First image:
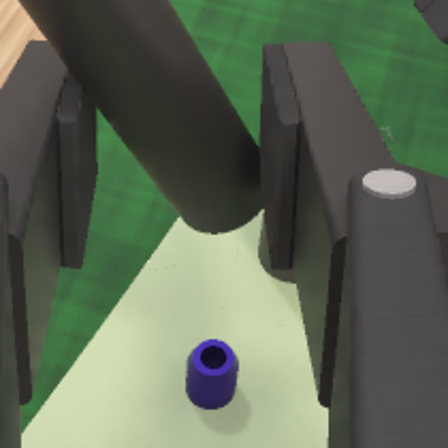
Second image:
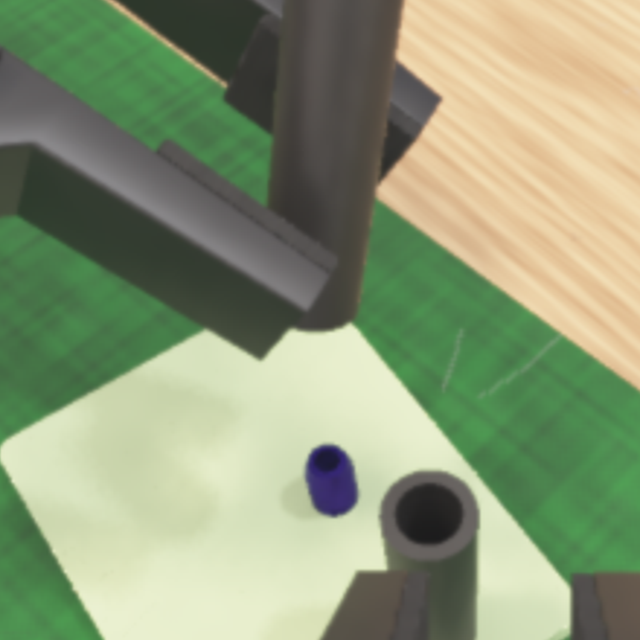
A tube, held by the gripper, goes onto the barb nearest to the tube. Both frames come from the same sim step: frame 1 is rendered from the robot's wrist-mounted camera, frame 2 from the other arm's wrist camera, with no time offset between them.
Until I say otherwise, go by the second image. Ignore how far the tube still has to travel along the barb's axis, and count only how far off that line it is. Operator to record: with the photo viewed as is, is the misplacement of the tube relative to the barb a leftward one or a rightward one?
Rightward
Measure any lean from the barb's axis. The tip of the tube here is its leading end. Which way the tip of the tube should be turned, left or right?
It should be turned to the right.
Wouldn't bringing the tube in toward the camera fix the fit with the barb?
No
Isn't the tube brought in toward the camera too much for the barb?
Yes
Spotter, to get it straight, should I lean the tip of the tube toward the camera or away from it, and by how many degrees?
Away from the camera, 18°
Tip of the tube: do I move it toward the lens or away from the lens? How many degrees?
Away from the lens, 18°
